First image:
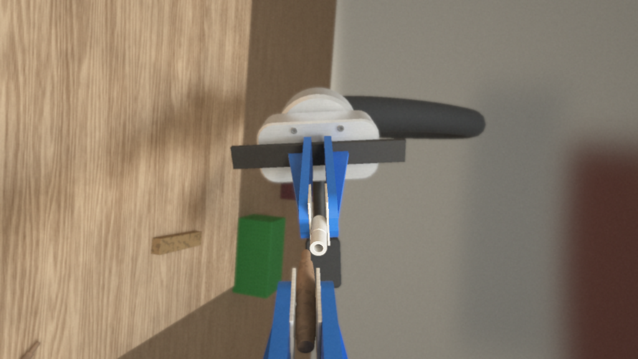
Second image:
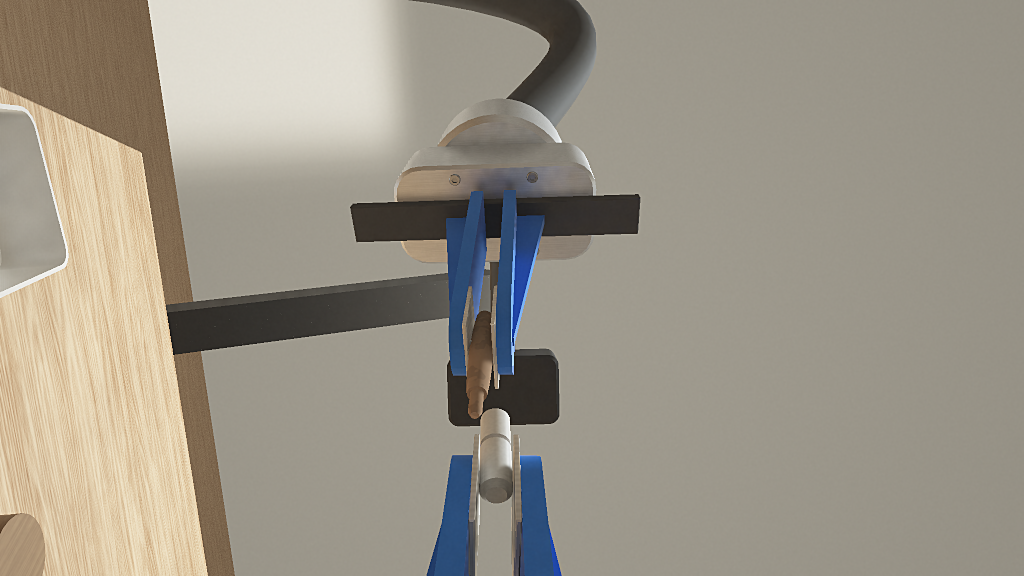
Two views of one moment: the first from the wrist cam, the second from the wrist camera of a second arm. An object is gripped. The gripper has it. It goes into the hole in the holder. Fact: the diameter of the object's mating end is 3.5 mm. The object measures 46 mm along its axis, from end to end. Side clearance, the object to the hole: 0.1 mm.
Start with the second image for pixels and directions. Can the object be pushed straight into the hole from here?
No. Swing the object's back end 3° to the left and 4° further from the camera, pivoting on its tip. Move the object 4.9 mm to the right. Then slide it straight in.
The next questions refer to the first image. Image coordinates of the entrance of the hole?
(318, 248)
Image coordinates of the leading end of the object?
(306, 251)
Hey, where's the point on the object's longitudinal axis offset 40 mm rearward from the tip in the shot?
(305, 331)
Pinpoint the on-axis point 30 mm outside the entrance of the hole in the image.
(316, 298)
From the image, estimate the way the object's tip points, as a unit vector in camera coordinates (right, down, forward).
[-0.03, -0.42, 0.91]
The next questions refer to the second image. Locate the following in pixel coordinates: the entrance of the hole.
(495, 420)
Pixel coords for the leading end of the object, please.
(474, 415)
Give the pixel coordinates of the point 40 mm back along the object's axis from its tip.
(483, 327)
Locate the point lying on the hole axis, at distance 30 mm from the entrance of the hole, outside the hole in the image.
(494, 354)
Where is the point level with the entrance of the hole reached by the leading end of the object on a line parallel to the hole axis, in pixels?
(474, 420)
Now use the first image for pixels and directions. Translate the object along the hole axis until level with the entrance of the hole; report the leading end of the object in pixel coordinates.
(306, 248)
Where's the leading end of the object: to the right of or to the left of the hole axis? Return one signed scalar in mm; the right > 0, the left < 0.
-4.9
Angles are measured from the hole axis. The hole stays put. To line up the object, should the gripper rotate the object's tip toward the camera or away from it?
Rotate the tip 3° away from the camera.
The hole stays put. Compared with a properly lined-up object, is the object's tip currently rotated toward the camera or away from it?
The tip is rotated 3° toward the camera.
